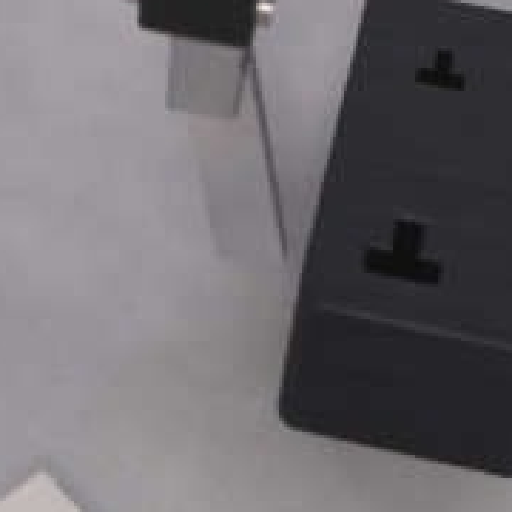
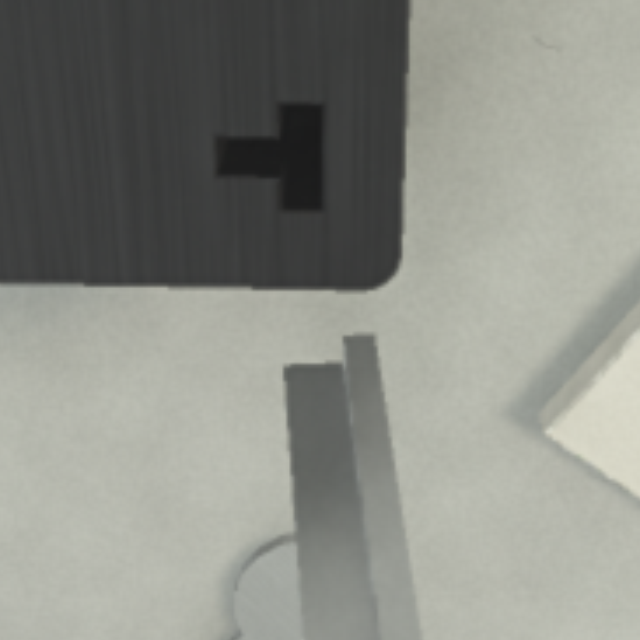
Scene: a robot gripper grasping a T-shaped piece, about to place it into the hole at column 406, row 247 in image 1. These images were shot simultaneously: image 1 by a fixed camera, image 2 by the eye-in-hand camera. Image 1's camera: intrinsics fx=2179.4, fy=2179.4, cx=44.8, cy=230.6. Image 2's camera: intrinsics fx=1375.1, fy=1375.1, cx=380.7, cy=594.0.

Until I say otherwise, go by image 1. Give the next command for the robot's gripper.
Swing the T-shaped piece's rear end 10° right and 5° away from the camera, pivoting on its tip. Move the T-shaped piece 22.5 mm right and 5.8 mm away from the camera. Then guide it straight in.
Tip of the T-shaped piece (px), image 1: (256, 234)
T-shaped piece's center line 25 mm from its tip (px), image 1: (238, 138)
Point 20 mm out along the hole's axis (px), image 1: (426, 166)
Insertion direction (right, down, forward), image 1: [-0.01, 0.59, 0.80]
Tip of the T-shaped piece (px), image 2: (329, 372)
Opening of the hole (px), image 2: (269, 159)
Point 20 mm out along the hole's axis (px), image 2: (255, 231)
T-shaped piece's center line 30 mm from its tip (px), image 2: (350, 562)
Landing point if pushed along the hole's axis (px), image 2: (330, 357)
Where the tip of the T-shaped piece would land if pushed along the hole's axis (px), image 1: (254, 248)
